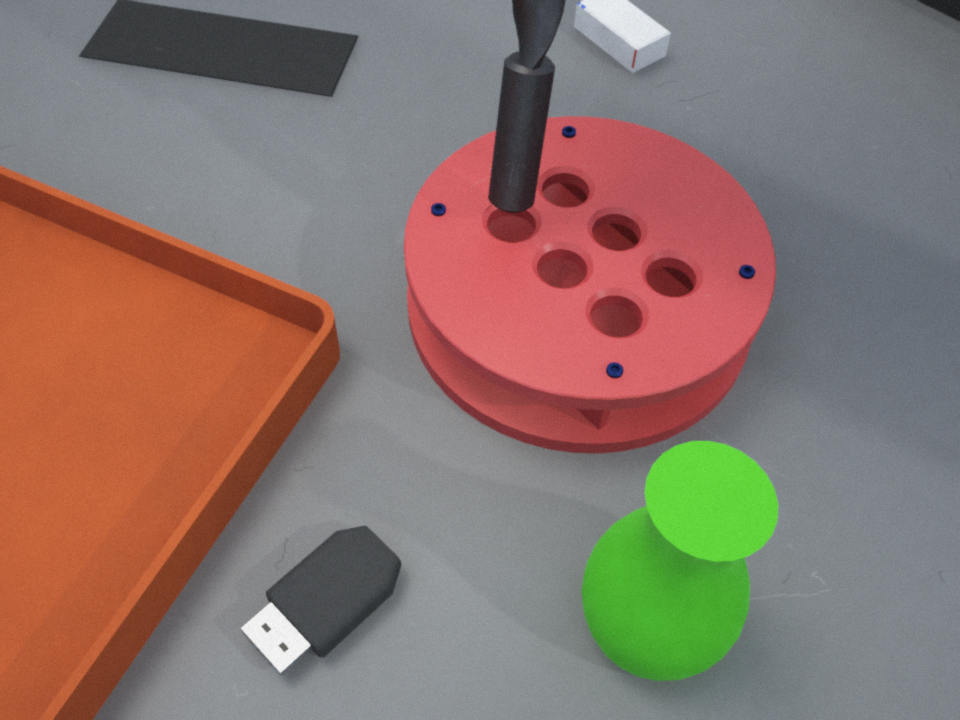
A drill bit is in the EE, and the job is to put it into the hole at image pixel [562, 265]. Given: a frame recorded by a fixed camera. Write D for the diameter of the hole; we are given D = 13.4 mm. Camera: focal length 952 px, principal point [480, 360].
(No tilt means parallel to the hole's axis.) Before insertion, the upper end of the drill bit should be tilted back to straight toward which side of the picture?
Left
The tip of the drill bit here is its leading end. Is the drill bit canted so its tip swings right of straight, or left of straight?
Left
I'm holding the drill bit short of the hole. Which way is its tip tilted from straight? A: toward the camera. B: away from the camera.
A
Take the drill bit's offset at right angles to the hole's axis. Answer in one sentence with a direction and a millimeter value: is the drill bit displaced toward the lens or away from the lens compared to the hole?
It is displaced 12.5 mm away from the lens.
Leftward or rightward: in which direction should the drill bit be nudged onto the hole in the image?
Rightward
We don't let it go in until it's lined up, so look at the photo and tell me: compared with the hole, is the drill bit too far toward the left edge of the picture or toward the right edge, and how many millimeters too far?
Toward the left edge, 15.3 mm
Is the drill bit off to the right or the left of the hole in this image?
The left
